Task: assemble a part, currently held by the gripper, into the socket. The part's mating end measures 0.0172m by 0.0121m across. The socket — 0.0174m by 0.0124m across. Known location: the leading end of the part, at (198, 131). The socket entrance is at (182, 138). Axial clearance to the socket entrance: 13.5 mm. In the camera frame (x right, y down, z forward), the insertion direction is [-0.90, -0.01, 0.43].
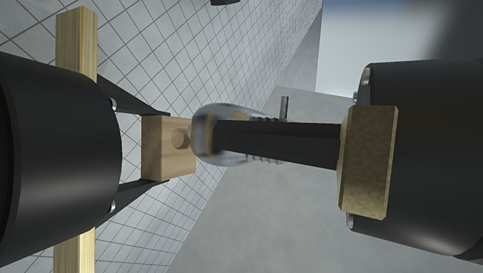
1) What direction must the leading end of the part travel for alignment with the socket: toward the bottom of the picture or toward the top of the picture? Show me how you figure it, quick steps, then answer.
Tip at (198, 131), socket at (182, 138)
Gap along the axis ≈ 13.5 mm
Pushed straight in, it lands at (180, 131)
Its miss has a component of 7.3 px toward the top of the picture
Scale that way ≈ 1.65 px/mm
Offset = 7.3 / 1.65 = 4.4 mm
So: Down
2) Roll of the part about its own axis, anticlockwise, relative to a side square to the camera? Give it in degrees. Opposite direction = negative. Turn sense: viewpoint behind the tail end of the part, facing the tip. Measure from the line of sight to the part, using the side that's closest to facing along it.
3
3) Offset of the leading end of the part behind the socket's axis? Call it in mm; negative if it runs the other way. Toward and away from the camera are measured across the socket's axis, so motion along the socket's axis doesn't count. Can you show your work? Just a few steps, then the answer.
Tip at (198, 131), socket at (182, 138)
Gap along the axis ≈ 13.5 mm
Pushed straight in, it lands at (180, 131)
Its miss has a component of 2.6 px toward the viewer
Scale that way ≈ 1.17 px/mm
Offset = 2.6 / 1.17 = 2.2 mm
So: -2.2
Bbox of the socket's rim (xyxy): [172, 128, 192, 148]
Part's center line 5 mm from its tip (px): (204, 131)
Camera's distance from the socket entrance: 12.4 cm
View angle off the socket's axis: 48°
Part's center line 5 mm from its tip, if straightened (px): (205, 130)
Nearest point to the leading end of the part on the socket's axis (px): (200, 138)
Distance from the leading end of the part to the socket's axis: 5.0 mm
